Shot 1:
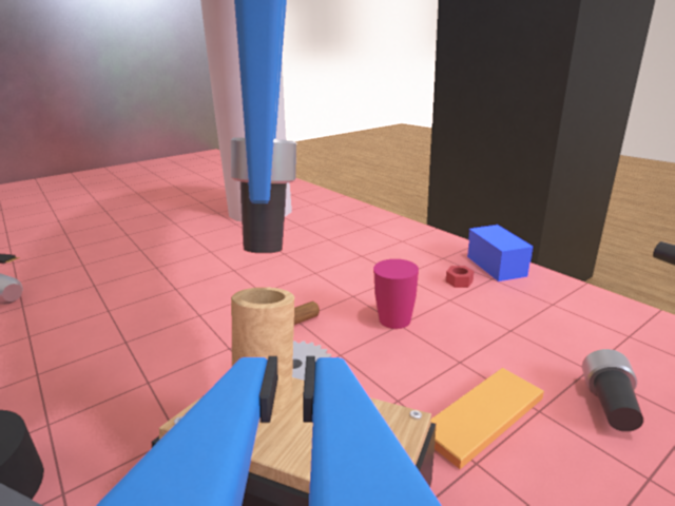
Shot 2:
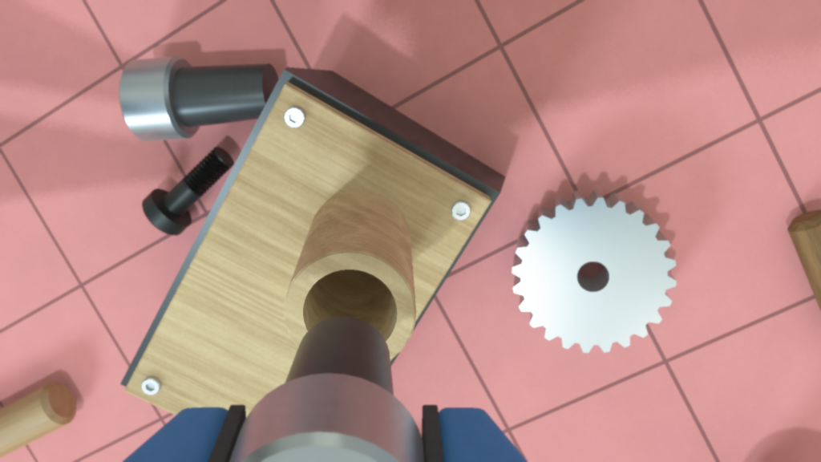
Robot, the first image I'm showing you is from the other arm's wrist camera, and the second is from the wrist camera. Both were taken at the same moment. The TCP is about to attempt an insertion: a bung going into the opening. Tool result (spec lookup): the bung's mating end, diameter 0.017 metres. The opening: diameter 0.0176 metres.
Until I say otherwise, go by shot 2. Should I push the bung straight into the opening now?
Yes. It's lined up and straight, so guide it straight in.
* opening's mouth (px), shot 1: (263, 296)
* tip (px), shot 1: (262, 249)
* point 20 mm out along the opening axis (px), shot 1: (263, 247)
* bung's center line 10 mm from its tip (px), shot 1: (263, 223)
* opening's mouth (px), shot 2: (350, 313)
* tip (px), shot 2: (343, 359)
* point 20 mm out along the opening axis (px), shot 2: (343, 363)
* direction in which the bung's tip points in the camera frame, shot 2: [-0.02, -0.30, 0.95]
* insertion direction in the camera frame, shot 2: [-0.02, -0.30, 0.95]
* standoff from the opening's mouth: 19 mm
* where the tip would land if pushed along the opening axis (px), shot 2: (349, 312)
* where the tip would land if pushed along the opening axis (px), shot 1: (262, 296)
